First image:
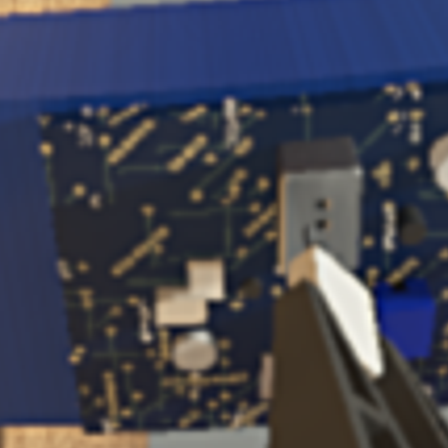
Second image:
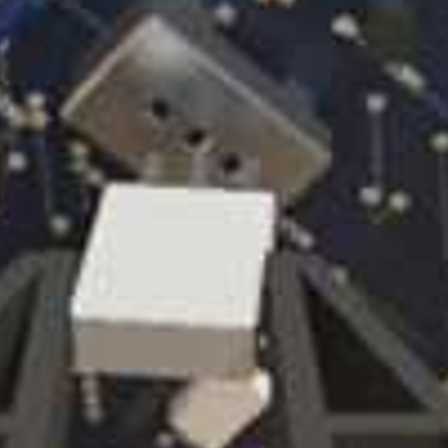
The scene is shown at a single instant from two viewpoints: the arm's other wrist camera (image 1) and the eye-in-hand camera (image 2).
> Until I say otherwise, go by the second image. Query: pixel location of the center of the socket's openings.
(196,139)

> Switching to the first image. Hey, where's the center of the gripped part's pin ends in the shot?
(324,242)

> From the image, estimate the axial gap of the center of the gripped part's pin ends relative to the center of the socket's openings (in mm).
3.0 mm

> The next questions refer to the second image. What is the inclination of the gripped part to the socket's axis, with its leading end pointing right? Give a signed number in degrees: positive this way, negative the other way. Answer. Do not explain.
2

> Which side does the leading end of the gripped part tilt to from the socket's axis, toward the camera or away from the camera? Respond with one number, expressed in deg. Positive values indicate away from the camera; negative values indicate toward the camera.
-2

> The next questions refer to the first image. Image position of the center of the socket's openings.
(321,225)

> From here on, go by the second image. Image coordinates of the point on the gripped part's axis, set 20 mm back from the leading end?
(170,313)

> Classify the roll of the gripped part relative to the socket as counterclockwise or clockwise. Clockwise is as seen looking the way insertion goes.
Counterclockwise

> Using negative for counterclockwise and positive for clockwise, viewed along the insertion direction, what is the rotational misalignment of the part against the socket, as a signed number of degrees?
-40°

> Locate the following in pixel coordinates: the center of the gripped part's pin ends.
(202,163)

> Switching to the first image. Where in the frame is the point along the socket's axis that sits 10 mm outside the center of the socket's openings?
(330,270)

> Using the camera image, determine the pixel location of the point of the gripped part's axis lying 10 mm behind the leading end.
(330,288)

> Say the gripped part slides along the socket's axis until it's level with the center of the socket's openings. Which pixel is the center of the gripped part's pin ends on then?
(321,230)

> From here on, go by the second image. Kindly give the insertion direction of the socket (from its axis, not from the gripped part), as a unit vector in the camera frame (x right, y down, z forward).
[0.05, -0.40, 0.92]

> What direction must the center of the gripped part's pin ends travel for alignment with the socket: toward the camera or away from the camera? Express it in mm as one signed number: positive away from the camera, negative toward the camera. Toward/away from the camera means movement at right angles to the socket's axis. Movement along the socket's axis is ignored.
-0.4

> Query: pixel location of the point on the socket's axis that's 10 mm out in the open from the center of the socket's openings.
(187,203)

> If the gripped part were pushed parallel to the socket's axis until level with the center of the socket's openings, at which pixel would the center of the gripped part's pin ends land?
(204,145)

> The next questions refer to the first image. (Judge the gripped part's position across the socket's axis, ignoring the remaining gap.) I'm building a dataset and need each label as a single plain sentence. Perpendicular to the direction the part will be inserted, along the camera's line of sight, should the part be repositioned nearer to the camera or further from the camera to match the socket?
It should be repositioned nearer to the camera.

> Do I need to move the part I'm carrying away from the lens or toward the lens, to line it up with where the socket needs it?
I need to move it toward the lens.
